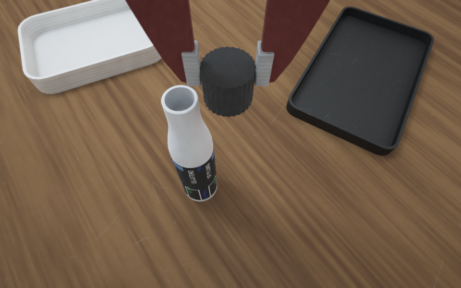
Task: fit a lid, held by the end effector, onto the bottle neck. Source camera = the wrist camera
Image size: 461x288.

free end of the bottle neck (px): [179, 98]
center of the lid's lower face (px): [228, 96]
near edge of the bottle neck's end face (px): [180, 113]
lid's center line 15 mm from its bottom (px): [227, 73]
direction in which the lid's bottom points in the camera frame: [0.00, 0.48, 0.88]
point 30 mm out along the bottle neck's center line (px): [167, 48]
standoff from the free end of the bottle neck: 0.0014 m
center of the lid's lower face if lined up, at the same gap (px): [179, 96]
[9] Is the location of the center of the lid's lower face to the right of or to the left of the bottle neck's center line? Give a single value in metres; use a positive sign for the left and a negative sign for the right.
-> -0.0223
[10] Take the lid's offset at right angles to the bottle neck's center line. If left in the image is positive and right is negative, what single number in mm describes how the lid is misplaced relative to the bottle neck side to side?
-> -22.3 mm
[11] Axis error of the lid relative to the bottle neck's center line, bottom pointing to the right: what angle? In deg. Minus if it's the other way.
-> 0
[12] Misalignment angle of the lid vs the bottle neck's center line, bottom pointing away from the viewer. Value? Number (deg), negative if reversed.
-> 0
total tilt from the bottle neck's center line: 0°
